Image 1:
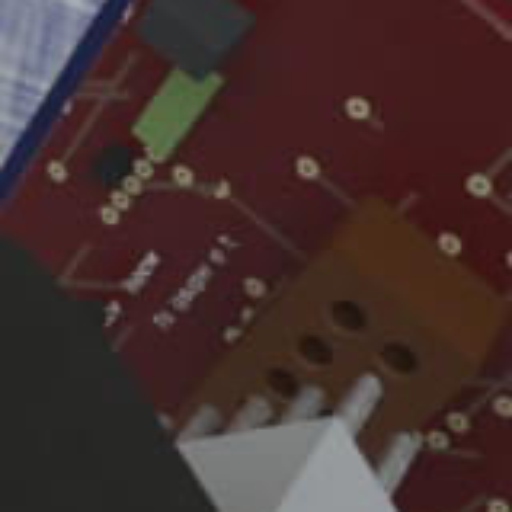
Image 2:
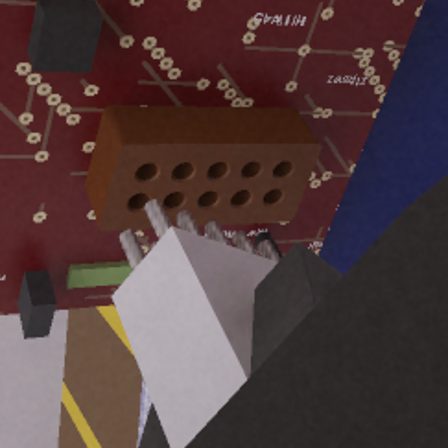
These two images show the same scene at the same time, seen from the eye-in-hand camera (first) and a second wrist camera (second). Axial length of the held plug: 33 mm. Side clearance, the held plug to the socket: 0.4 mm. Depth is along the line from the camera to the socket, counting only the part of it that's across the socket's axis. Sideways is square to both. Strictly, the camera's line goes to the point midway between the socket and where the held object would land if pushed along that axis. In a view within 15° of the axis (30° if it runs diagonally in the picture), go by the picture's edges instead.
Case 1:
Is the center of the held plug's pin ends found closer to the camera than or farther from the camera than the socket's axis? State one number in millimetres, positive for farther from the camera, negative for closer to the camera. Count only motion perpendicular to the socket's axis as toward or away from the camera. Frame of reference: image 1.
-5.0
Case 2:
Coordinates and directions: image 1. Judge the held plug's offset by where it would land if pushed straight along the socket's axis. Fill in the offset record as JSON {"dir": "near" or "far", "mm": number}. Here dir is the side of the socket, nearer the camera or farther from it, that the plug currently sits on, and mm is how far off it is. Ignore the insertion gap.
{"dir": "near", "mm": 5.0}
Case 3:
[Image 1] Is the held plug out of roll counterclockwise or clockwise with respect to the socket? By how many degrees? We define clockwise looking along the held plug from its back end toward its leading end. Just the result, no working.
clockwise, 26°
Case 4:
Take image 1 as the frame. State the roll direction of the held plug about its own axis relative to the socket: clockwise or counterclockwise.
clockwise
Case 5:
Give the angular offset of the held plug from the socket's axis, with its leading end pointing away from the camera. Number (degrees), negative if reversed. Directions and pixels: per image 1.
-3
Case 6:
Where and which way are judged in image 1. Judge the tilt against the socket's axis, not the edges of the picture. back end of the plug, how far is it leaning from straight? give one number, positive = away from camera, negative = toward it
+3°
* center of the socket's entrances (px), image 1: (305, 406)
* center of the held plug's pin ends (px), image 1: (277, 433)
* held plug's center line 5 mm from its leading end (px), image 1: (247, 477)
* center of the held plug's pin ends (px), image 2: (199, 240)
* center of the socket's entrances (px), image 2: (213, 186)
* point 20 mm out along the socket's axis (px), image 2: (268, 295)
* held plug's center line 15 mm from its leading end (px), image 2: (246, 332)
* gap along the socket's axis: 8.9 mm
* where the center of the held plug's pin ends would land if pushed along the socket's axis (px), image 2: (178, 194)
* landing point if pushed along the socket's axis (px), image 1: (322, 364)
